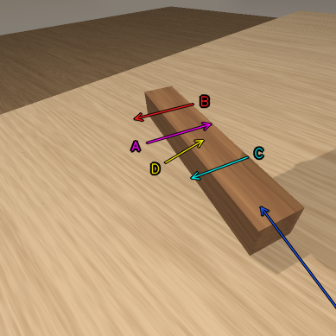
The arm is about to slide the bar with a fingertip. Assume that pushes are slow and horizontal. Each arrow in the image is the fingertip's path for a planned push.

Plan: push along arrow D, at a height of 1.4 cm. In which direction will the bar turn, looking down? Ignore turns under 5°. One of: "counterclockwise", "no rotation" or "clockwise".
no rotation
